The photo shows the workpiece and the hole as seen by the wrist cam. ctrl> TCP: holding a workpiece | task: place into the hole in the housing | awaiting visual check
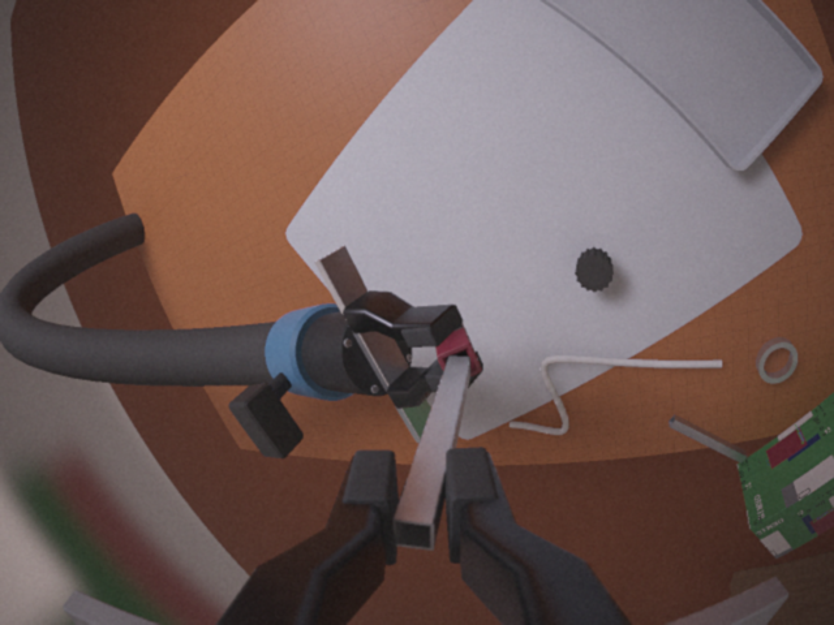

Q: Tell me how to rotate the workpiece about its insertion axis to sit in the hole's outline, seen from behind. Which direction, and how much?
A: Counterclockwise, 22 degrees
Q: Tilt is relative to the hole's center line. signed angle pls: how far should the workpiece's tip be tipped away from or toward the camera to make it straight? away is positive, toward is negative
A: -6°
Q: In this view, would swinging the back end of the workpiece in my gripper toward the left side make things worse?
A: Yes
